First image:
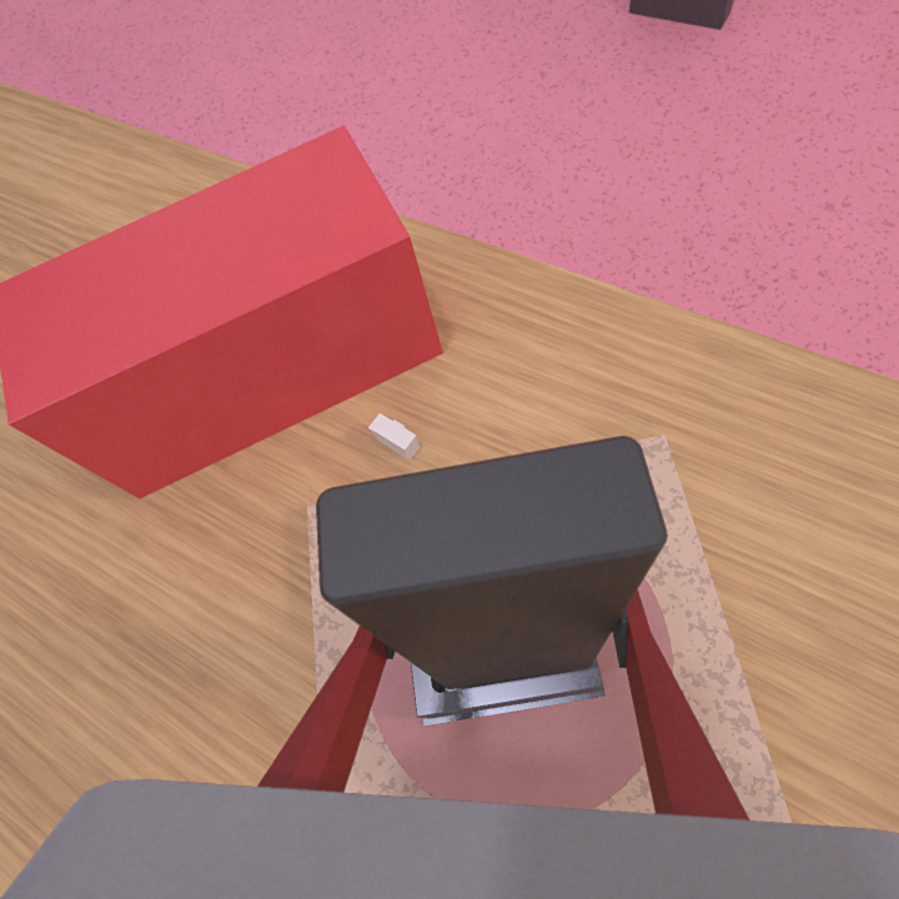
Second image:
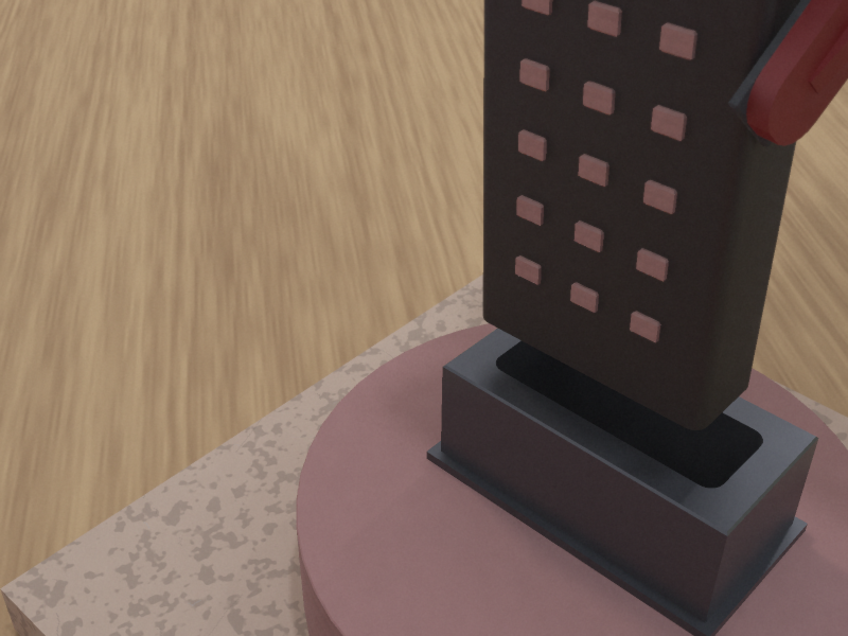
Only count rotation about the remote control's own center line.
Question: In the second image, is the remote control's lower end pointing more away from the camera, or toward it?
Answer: away
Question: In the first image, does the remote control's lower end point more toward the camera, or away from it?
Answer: away
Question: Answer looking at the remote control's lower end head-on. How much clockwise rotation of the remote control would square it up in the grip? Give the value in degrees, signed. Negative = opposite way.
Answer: -11
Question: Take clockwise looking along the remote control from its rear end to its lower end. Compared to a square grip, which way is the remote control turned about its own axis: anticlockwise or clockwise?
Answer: anticlockwise
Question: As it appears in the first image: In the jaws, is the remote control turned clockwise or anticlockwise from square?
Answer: anticlockwise
